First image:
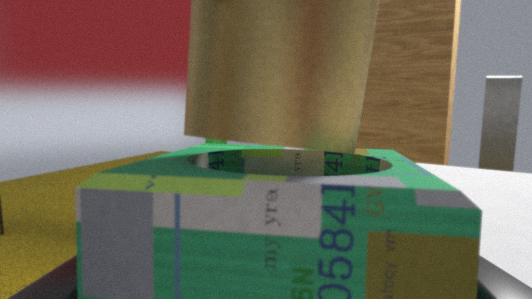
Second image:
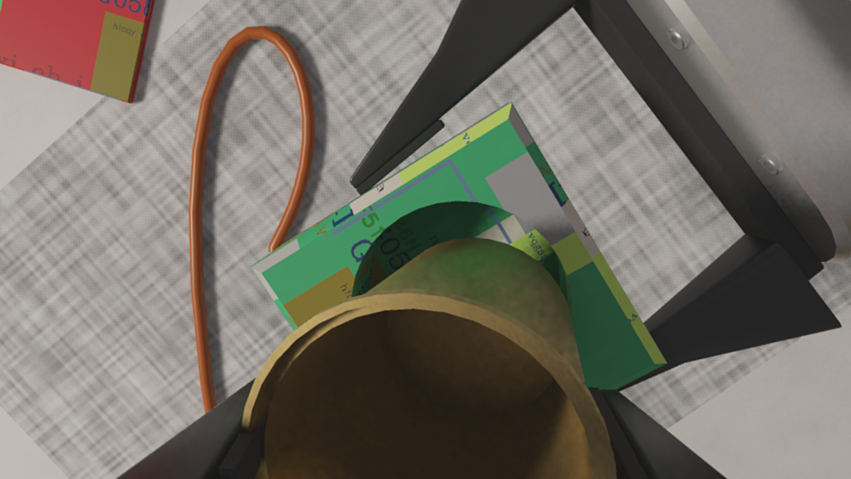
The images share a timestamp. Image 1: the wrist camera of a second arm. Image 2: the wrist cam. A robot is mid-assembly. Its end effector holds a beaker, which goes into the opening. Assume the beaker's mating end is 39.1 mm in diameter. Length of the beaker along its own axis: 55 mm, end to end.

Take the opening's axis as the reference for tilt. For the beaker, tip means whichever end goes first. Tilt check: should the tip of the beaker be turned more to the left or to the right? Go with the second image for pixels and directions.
left
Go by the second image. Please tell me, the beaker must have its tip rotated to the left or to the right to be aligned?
To the left.
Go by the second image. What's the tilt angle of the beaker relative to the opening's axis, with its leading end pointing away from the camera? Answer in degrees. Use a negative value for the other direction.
0
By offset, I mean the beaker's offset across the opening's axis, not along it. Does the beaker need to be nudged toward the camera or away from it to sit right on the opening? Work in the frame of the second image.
Toward it
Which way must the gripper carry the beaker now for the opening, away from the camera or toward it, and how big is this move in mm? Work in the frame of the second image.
Toward the camera, 2.8 mm.
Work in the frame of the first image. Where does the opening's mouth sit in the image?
(288, 159)
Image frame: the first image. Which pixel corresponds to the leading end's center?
(269, 144)
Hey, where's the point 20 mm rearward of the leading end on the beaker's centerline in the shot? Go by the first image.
(278, 58)
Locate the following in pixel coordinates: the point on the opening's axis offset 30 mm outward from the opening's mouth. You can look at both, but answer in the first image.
(291, 28)
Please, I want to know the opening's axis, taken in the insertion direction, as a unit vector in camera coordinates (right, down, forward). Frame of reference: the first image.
[-0.02, 1.00, 0.09]
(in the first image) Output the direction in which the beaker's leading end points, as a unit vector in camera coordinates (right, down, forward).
[-0.11, 0.99, 0.01]
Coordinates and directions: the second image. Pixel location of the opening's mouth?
(460, 310)
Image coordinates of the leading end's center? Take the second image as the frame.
(475, 330)
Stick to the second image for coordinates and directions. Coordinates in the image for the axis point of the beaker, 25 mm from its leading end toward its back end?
(456, 379)
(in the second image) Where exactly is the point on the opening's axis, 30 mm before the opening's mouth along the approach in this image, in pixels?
(453, 368)
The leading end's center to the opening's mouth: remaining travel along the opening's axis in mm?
3.5 mm
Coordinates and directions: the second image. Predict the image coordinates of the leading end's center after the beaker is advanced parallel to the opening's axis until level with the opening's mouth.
(475, 324)
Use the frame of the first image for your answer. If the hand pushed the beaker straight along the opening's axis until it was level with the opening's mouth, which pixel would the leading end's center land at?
(269, 159)
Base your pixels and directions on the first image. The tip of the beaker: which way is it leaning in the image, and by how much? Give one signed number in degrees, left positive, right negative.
5°
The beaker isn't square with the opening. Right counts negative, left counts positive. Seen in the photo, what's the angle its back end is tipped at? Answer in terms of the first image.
-5°
